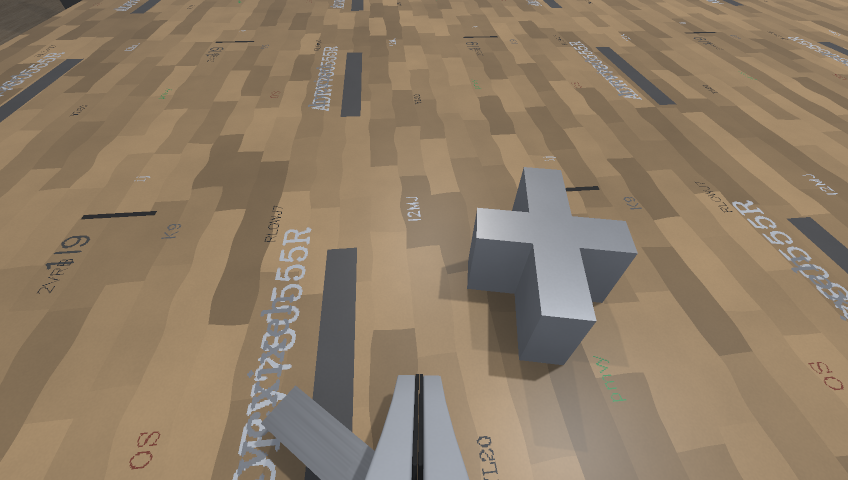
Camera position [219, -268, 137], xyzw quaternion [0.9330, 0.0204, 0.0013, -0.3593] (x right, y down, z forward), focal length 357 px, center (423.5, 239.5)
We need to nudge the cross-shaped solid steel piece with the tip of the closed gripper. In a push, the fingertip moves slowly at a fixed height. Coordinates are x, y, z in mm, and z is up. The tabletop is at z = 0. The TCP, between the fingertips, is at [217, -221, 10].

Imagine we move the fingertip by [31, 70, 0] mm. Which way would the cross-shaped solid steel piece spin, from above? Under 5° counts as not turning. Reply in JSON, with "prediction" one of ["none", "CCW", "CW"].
{"prediction": "CW"}

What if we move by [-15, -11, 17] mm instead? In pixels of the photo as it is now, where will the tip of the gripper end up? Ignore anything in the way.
[367, 396]

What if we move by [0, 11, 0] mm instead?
[420, 351]
